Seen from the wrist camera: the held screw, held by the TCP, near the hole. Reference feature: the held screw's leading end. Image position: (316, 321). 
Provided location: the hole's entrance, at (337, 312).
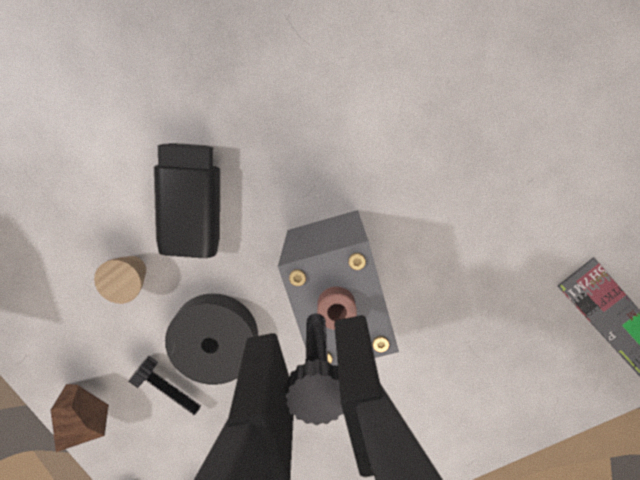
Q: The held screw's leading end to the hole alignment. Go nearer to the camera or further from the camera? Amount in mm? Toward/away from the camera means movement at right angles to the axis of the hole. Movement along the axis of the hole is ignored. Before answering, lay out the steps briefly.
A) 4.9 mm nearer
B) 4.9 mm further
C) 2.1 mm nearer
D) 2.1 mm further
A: Tip at (316, 321), hole at (337, 312)
Gap along the axis ≈ 16.1 mm
Pushed straight in, it lands at (316, 299)
Its miss has a component of 13.6 px nearer to the camera
Scale that way ≈ 2.79 px/mm
Offset = 13.6 / 2.79 = 4.9 mm
Answer: B
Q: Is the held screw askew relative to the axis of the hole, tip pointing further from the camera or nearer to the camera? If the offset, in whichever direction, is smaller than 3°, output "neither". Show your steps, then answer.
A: If it were straight, the held screw would be seen about 26° from end-on
It's seen about 31° from end-on
Its tail end leans 31 - 26 = 5° further from the camera, so its tip points nearer to the camera
Answer: nearer
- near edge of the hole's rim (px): (336, 303)
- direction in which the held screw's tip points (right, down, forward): [0.00, -0.36, 0.93]
